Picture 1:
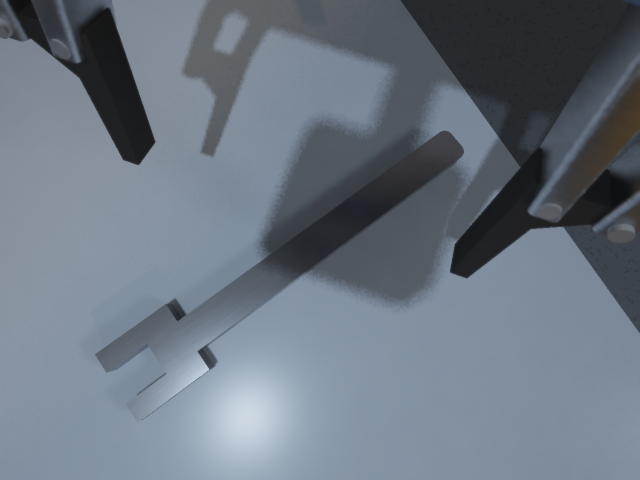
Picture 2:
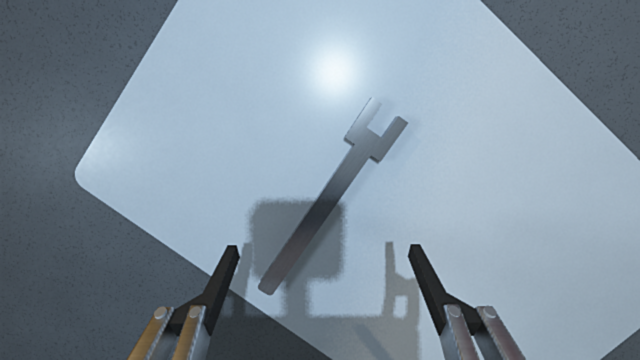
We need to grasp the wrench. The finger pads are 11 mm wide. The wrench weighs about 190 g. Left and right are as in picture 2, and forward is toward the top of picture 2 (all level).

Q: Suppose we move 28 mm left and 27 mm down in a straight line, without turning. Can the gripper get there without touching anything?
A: Yes
